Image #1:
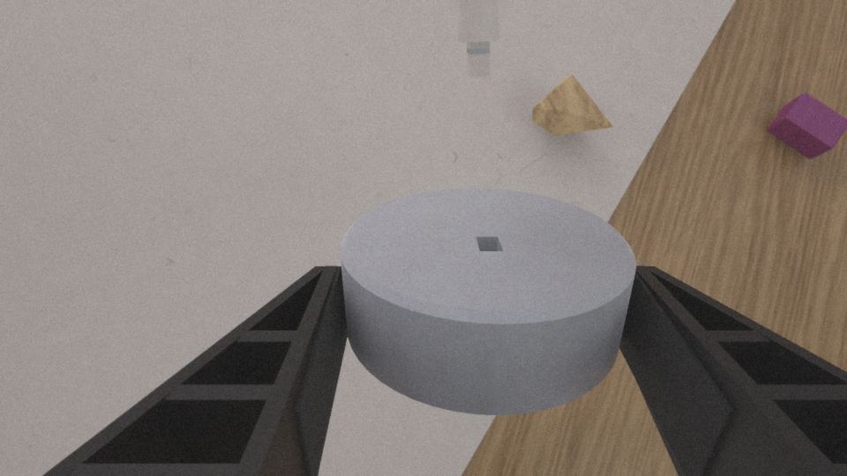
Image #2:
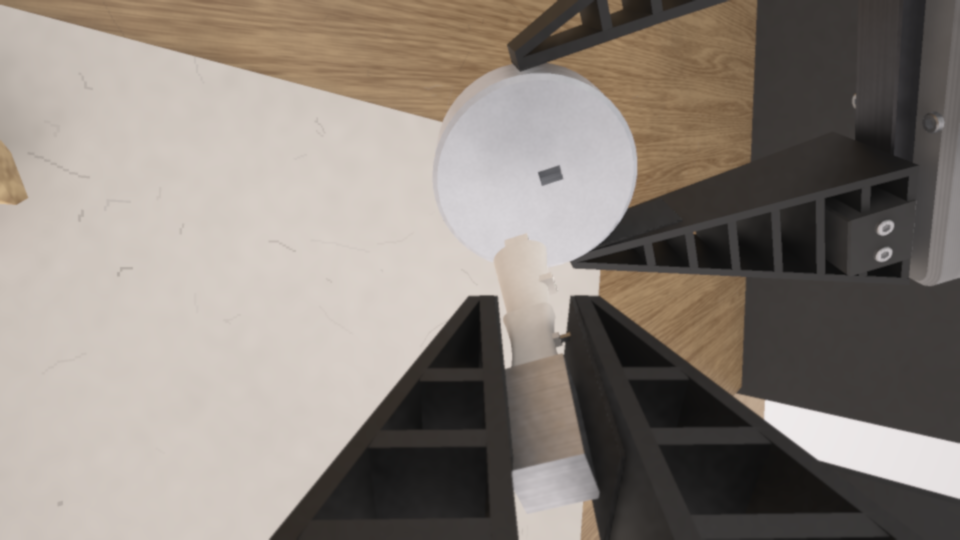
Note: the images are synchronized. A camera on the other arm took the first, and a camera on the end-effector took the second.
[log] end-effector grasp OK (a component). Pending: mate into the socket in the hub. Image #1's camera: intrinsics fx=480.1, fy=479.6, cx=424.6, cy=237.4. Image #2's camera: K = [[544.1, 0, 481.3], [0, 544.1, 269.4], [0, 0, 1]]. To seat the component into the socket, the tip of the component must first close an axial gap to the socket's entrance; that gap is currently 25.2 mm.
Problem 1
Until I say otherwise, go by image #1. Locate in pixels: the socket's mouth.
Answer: [489, 243]
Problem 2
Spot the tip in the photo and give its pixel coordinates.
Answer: [478, 75]
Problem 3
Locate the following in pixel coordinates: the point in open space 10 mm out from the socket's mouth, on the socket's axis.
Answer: [492, 186]
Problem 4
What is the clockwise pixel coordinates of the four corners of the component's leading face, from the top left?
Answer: [467, 74], [485, 73], [490, 76], [470, 77]
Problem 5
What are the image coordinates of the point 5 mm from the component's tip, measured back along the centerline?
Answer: [478, 42]
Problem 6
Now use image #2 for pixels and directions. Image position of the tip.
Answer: [517, 242]
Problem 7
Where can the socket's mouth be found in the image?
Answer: [550, 175]
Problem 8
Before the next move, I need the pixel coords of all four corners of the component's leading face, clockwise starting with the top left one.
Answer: [504, 239], [526, 232], [531, 245], [508, 252]
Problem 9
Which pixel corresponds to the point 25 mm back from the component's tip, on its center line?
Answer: [529, 320]
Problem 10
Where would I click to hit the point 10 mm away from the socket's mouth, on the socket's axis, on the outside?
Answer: [556, 191]
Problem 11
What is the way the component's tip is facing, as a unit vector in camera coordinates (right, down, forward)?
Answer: [-0.02, -0.55, 0.84]
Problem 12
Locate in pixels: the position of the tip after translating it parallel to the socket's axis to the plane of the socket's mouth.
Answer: [509, 195]
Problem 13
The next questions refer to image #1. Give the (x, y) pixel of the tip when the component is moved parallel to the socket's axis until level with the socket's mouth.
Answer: [472, 217]
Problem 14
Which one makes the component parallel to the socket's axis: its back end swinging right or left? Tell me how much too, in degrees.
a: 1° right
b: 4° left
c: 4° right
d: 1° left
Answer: c
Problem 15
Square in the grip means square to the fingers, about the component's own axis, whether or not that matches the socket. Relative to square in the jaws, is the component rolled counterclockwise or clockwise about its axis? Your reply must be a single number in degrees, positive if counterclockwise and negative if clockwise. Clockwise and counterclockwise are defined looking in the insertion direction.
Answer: 20
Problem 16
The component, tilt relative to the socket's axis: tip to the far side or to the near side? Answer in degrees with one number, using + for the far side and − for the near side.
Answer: -1
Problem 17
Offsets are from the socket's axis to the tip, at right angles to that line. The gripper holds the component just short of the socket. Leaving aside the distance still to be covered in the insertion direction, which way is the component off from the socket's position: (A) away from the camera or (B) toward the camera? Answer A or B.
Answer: A
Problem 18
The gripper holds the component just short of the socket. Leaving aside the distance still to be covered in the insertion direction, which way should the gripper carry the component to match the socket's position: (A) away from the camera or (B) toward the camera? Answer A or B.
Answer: B
